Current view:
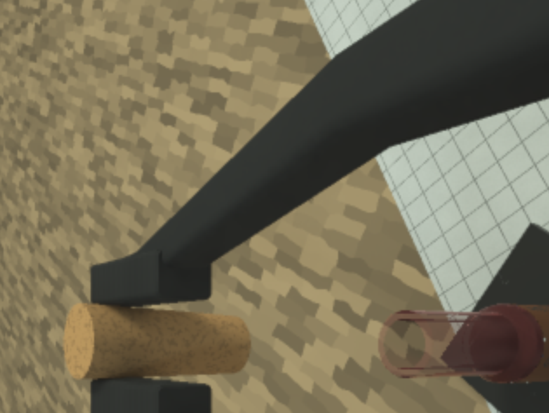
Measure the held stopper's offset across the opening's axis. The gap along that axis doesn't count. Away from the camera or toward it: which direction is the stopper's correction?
Away from the camera.
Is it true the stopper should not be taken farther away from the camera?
No
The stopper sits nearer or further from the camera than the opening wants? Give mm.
Nearer, 13 mm.
